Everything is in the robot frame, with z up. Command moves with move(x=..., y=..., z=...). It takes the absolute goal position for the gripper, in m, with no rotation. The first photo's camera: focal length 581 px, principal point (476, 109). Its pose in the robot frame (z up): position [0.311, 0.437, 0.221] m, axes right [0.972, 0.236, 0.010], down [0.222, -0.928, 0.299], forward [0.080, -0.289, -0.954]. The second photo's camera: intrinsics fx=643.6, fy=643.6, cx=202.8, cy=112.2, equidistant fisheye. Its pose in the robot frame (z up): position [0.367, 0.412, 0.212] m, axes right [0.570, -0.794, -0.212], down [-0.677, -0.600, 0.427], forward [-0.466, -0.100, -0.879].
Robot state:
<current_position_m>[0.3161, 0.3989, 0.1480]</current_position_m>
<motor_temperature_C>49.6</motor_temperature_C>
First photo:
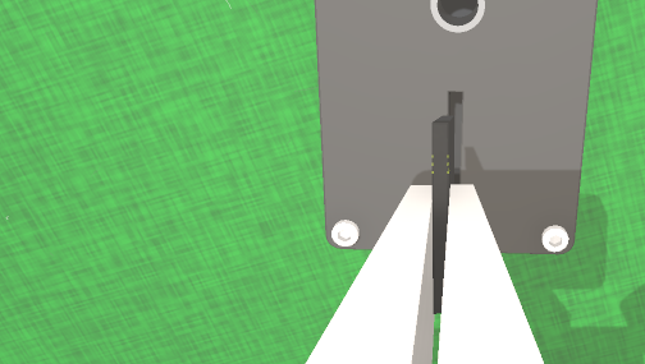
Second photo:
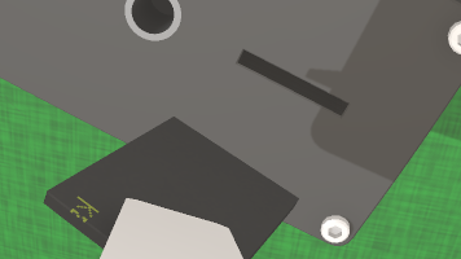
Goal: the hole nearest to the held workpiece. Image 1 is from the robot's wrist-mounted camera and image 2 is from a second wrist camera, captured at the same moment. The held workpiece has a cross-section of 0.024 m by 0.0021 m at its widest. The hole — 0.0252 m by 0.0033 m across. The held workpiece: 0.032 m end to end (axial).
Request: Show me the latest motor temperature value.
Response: 49.6 C

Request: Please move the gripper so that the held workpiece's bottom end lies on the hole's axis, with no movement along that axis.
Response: move(x=0.3176, y=0.3923, z=0.1480)
